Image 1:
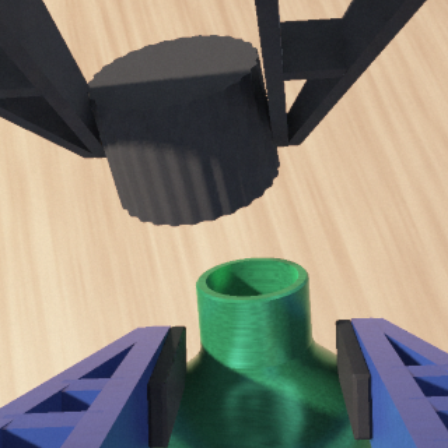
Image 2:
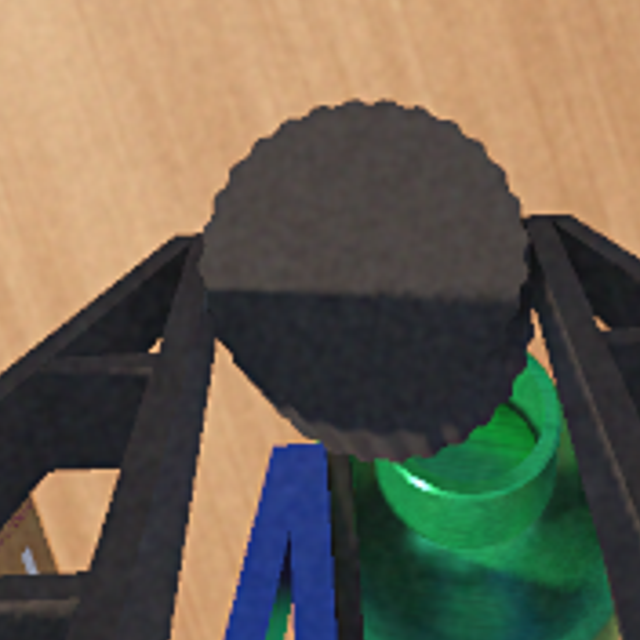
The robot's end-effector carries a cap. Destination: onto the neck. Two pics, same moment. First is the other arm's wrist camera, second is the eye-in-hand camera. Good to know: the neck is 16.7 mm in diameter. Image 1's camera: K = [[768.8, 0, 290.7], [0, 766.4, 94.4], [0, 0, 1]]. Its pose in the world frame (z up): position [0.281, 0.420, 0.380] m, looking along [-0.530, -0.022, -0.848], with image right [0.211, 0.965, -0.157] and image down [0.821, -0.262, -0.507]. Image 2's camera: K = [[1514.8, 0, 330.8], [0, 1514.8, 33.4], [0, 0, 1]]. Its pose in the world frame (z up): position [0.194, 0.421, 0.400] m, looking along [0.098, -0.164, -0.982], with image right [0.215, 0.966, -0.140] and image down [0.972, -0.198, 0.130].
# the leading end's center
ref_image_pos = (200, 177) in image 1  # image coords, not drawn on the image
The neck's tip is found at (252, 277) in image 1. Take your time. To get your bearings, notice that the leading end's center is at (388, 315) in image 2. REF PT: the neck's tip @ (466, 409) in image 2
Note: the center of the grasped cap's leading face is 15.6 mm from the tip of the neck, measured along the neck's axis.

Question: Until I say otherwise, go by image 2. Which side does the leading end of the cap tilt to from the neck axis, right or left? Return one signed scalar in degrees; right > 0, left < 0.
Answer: 5
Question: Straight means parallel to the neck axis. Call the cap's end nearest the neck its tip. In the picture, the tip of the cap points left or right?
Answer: right
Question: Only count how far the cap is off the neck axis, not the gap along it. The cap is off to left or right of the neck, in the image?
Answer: Left
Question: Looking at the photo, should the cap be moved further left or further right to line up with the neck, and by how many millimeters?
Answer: Further right, 6.5 mm
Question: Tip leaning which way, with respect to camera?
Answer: Away from the camera.
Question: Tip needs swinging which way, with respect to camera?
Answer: Toward the camera.
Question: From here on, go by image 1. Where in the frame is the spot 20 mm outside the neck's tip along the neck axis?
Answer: (242, 144)
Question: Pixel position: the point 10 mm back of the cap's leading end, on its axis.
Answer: (185, 117)
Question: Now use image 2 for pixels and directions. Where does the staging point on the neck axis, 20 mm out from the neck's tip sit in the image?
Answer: (470, 282)
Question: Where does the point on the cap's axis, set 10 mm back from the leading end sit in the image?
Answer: (373, 280)
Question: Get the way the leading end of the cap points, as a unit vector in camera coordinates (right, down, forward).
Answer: [0.14, 0.42, 0.89]
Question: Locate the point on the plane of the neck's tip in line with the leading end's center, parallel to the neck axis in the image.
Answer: (392, 410)
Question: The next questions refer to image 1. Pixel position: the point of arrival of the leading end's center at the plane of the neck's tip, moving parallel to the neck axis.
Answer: (208, 279)
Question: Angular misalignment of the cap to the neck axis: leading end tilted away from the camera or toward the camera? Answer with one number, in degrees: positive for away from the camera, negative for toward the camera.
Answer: 17
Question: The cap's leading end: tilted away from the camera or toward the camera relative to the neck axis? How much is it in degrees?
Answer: Away, 17 degrees
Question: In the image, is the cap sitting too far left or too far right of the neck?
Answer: Left
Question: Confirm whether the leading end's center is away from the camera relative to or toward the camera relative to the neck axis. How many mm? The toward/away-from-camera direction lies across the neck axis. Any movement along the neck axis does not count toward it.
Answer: Away, 0.9 mm
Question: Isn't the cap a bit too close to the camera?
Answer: No
